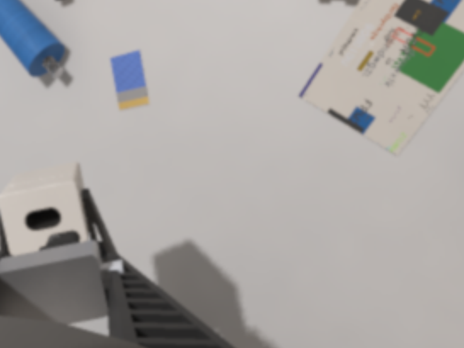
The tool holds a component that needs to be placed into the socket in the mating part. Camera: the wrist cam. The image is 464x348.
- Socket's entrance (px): [43, 219]
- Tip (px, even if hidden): [64, 239]
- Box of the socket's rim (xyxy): [25, 208, 60, 229]
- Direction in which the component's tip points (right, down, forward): [0.02, -0.16, 0.99]
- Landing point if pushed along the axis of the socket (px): [66, 227]
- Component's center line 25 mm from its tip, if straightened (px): [59, 265]
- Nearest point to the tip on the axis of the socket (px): [38, 230]
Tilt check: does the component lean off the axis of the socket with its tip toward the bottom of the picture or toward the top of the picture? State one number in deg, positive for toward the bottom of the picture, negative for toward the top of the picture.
1
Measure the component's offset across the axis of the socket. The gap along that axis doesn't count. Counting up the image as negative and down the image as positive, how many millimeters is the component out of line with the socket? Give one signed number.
+2.6 mm
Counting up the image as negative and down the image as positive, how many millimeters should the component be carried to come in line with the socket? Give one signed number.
-2.6 mm
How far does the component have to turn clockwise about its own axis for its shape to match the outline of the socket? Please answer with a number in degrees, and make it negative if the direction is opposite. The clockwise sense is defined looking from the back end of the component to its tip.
0
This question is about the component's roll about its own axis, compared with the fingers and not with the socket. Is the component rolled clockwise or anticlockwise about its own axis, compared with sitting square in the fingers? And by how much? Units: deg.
Anticlockwise, 14 degrees
